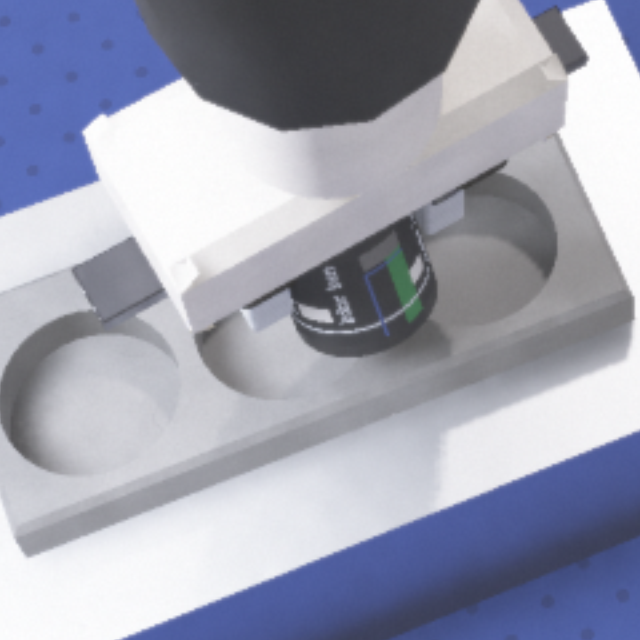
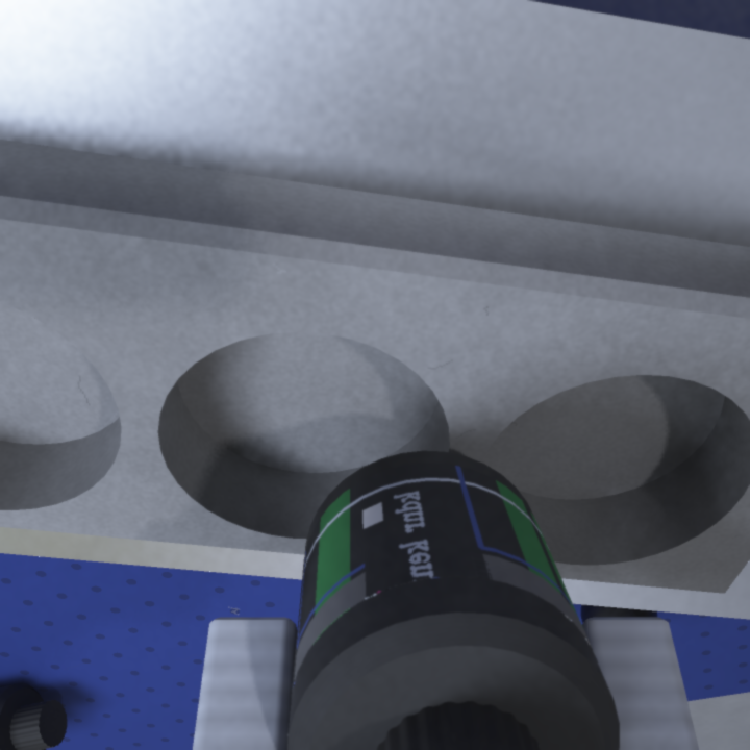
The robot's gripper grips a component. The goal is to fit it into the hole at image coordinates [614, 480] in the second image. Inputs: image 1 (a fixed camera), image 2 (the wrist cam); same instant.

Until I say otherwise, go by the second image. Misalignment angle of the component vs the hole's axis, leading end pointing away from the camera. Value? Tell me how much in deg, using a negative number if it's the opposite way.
20
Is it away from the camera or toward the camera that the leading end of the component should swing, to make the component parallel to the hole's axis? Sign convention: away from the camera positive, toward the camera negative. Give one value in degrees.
-20
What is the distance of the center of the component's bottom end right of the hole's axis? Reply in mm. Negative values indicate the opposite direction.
-28.1
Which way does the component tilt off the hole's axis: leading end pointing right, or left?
Left
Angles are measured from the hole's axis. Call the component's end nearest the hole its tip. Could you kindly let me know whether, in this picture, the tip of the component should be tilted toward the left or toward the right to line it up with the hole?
The tip should be tilted toward the right.
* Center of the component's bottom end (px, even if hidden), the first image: (368, 308)
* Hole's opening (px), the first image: (470, 246)
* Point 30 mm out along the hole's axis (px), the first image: (459, 186)
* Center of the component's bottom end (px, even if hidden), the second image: (421, 550)
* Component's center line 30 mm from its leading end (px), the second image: (446, 706)
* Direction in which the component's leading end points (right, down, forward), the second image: [-0.03, -0.34, 0.94]
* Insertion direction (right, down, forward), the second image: [-0.01, -0.65, 0.76]
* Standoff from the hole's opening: 8.3 mm
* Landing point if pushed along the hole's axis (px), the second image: (418, 504)
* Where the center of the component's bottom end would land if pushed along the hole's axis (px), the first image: (372, 323)
